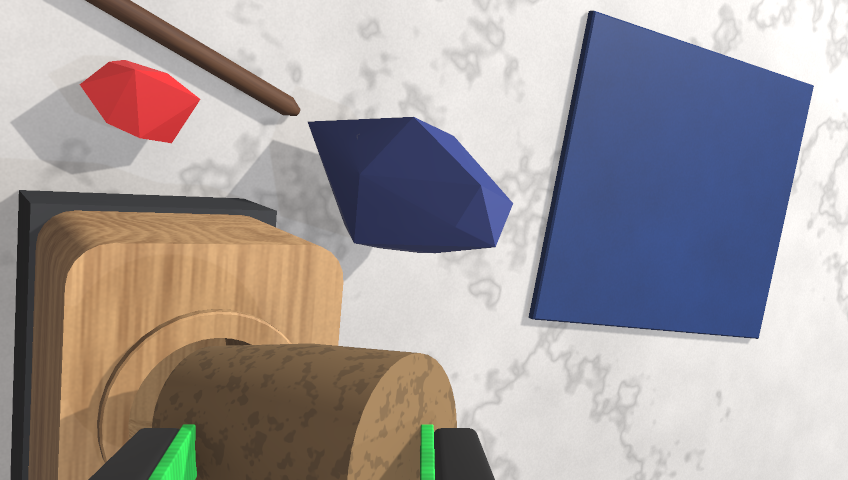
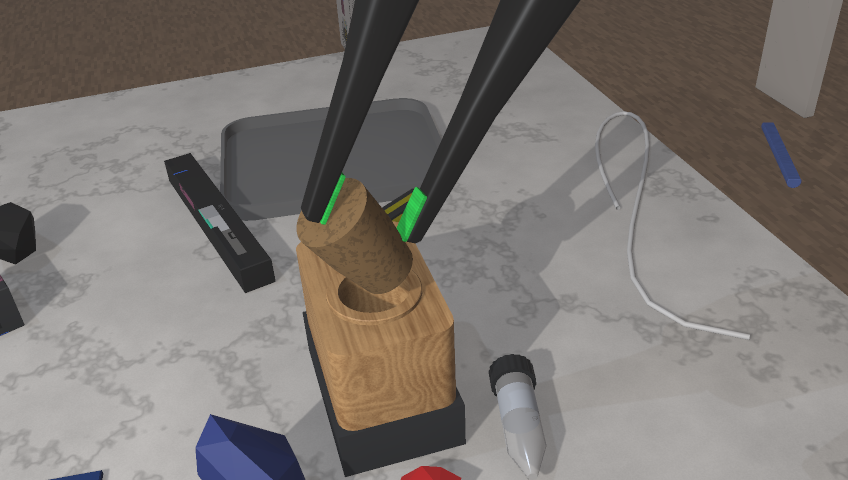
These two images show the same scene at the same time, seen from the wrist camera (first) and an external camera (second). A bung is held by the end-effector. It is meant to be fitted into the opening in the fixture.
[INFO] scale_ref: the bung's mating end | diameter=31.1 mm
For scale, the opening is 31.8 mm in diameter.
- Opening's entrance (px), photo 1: (212, 416)
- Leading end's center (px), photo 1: (205, 416)
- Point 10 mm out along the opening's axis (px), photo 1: (227, 434)
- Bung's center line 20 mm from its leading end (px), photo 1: (294, 435)
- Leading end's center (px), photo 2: (387, 268)
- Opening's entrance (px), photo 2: (374, 288)
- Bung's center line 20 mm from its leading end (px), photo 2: (361, 242)
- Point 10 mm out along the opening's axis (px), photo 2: (372, 270)
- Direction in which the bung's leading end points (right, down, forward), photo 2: [0.49, 0.55, 0.68]
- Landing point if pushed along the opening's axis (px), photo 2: (389, 293)
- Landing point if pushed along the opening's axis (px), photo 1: (185, 392)
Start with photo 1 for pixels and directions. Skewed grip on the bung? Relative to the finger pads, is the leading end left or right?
Left
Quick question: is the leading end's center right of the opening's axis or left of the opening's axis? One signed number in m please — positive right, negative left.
-0.0049
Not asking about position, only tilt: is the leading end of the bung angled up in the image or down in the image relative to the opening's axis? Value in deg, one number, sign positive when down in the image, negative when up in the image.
2
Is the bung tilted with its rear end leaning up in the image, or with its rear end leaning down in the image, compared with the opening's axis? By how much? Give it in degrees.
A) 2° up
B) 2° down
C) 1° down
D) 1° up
A
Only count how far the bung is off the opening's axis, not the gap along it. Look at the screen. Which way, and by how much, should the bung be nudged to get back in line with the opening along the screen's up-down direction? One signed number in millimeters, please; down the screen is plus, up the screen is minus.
+5.9 mm
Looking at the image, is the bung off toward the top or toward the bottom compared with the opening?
It's off toward the top of the image.
